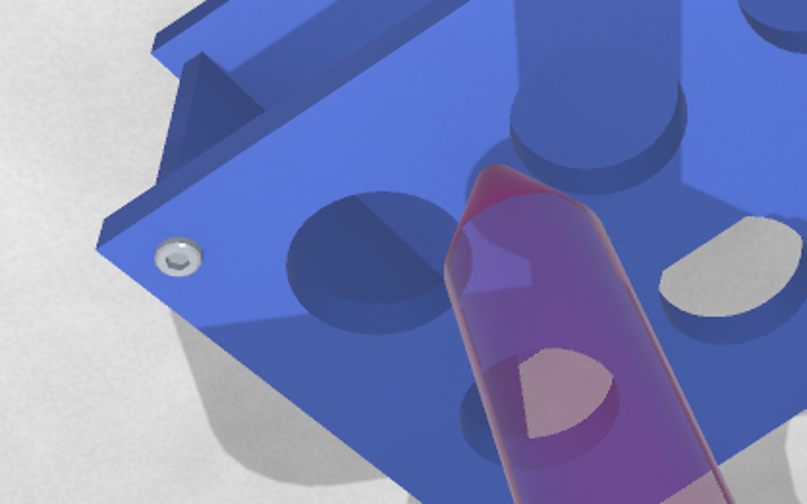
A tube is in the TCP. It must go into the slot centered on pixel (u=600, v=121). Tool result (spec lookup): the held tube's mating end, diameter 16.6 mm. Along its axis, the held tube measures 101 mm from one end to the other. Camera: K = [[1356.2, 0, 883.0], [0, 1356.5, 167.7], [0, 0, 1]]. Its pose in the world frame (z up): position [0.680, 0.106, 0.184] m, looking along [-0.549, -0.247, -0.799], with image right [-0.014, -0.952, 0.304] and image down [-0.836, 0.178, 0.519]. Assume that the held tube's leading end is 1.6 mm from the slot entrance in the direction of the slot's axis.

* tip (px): (495,179)
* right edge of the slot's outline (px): (686,104)
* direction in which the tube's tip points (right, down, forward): [-0.42, -0.55, 0.72]
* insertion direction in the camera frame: [-0.30, -0.52, 0.80]
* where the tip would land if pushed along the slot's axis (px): (494,172)

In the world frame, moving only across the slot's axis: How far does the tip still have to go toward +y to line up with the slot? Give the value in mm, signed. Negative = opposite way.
-12.2

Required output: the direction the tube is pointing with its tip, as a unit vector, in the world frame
[0.07, 0.13, -0.99]

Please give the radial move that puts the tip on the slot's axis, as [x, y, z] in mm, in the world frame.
[4.2, -12.2, 0.0]

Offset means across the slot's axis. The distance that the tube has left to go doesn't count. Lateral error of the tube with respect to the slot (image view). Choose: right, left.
Left

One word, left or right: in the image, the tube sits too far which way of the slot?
left

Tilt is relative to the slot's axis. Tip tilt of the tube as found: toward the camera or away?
As found, the tip is tilted 4° toward the camera.

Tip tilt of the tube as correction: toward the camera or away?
As correction, the tip should be tilted 4° away from the camera.

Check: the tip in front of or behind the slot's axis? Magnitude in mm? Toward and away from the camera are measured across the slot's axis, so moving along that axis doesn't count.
3.9 mm behind

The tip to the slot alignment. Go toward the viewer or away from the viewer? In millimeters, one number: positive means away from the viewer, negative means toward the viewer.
-3.9

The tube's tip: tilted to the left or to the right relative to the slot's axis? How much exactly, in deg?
7° left

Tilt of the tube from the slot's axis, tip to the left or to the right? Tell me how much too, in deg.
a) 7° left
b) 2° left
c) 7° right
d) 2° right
a
